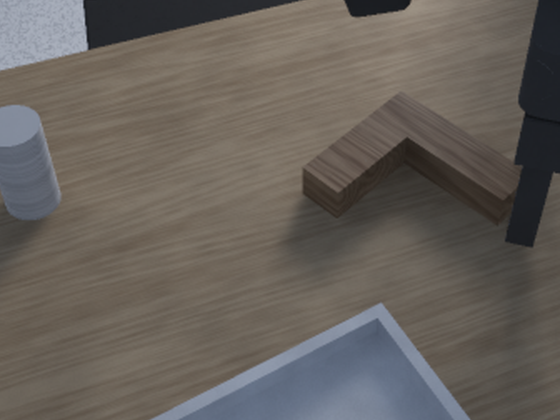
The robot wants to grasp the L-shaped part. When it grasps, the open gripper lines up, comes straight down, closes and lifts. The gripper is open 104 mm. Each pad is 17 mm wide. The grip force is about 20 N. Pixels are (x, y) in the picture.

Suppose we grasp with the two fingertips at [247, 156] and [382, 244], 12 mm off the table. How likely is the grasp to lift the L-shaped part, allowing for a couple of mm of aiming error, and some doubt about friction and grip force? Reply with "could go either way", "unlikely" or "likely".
could go either way
